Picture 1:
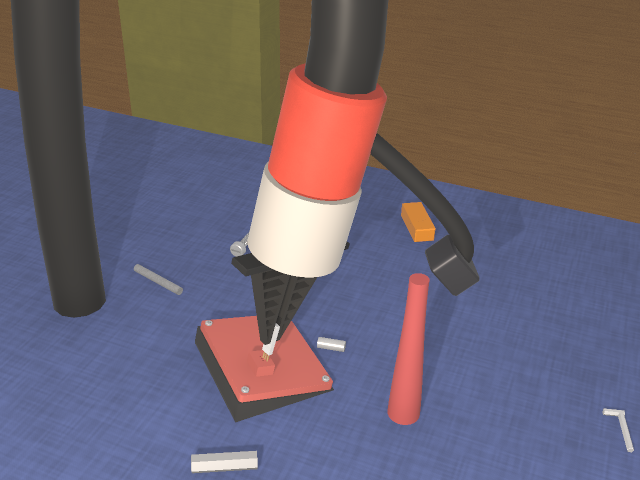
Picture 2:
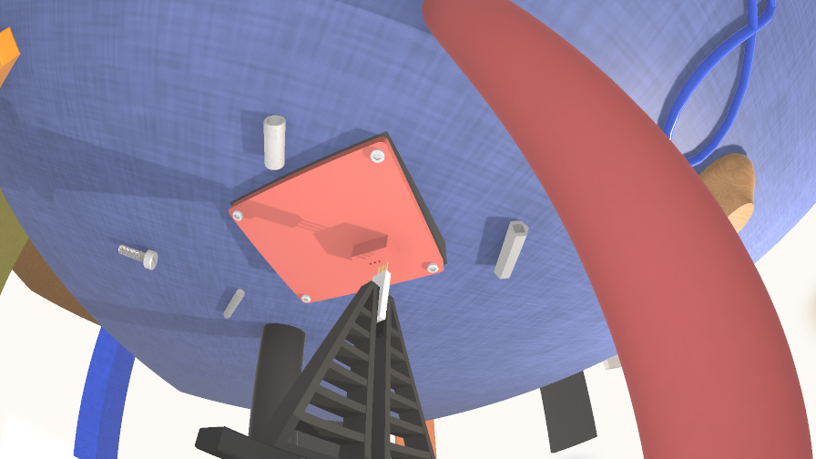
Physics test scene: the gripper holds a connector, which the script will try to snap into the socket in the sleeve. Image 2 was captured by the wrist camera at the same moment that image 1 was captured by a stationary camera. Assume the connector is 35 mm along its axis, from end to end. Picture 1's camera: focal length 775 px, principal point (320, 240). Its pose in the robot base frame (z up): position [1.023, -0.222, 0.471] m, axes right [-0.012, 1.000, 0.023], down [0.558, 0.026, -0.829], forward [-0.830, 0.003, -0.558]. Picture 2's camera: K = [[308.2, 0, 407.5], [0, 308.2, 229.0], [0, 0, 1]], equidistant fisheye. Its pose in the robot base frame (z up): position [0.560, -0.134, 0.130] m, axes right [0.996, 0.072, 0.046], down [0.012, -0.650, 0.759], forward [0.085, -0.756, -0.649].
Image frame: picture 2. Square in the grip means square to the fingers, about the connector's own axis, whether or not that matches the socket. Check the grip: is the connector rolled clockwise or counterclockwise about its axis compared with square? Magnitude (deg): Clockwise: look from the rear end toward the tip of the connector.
Hard to tell from this view: somewhere between 5° clockwise and 24° counterclockwise. I'd look again from closer, or from another side.

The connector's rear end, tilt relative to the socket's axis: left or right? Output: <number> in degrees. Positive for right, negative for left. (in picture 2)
-1

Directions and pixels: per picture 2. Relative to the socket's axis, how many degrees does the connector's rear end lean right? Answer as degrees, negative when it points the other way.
-1

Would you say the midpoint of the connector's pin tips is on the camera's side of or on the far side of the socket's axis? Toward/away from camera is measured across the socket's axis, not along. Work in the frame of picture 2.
Camera's side

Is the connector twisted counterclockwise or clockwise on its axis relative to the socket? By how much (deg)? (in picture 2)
Hard to tell from this view: somewhere between 8° counterclockwise and 37° counterclockwise. A closer look or another angle would help.

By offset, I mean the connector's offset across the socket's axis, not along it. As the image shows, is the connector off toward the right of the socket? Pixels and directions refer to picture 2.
Yes

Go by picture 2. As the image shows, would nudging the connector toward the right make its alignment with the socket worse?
Yes
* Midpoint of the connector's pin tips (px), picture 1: (264, 359)
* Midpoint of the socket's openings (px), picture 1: (261, 358)
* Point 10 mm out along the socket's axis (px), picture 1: (264, 348)
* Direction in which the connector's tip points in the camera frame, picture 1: [-0.25, 0.86, 0.45]
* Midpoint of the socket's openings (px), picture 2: (374, 262)
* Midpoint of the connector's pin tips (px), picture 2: (383, 264)
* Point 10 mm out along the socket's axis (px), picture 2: (372, 276)
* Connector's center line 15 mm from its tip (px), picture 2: (380, 286)
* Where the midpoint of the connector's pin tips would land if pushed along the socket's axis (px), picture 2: (384, 260)
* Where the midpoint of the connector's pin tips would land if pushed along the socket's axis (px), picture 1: (264, 362)

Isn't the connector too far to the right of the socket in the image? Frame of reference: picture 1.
Yes

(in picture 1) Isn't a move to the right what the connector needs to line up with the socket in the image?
No
